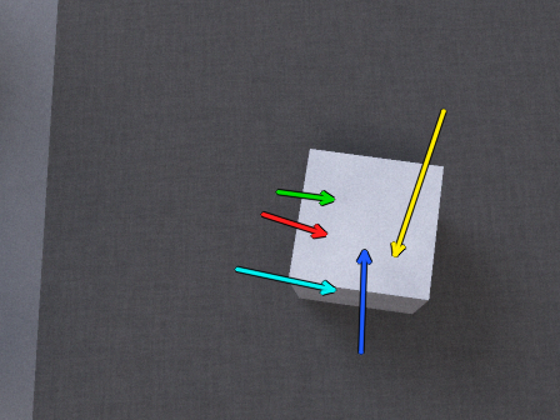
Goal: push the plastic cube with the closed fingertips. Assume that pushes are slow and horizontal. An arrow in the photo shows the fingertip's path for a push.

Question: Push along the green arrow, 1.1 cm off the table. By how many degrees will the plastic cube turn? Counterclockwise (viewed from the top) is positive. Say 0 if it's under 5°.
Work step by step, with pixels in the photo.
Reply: The push goes from (278, 192) to (332, 199).
In the photo, it goes mostly right.
The center of mass is at (365, 238). Projected to the push's height, it's at (363, 246).
The push's line passes above the center of mass.
Pushing right, above the center of mass, turns it clockwise.
Answer: -12
